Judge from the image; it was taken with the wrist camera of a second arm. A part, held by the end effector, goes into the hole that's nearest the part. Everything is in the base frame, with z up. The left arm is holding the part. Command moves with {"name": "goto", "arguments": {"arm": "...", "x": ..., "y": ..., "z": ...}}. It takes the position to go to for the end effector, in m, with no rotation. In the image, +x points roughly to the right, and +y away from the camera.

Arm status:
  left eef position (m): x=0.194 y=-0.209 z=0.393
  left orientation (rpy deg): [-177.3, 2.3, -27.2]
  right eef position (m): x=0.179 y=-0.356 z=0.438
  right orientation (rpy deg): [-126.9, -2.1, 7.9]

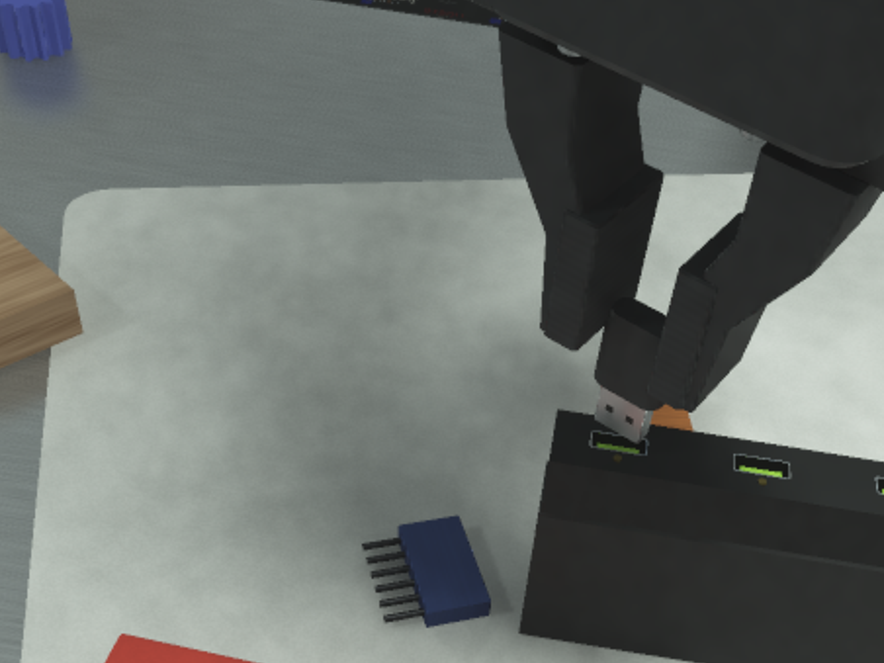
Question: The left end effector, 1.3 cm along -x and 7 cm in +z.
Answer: {"name": "goto", "arguments": {"arm": "left", "x": 0.181, "y": -0.209, "z": 0.463}}
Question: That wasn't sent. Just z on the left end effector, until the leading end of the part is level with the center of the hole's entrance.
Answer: {"name": "goto", "arguments": {"arm": "left", "x": 0.194, "y": -0.209, "z": 0.389}}
